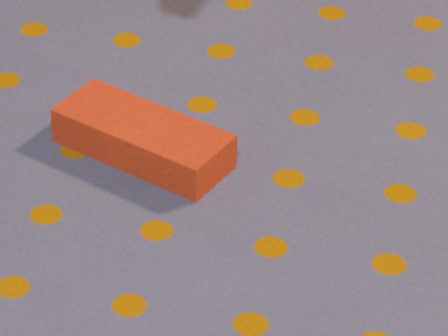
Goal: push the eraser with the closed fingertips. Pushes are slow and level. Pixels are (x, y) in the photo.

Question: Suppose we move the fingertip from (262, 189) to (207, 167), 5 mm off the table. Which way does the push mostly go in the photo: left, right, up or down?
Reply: left

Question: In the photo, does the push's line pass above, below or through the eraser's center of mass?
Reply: Through it

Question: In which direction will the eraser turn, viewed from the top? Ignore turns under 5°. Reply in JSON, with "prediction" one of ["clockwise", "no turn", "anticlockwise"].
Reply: {"prediction": "no turn"}
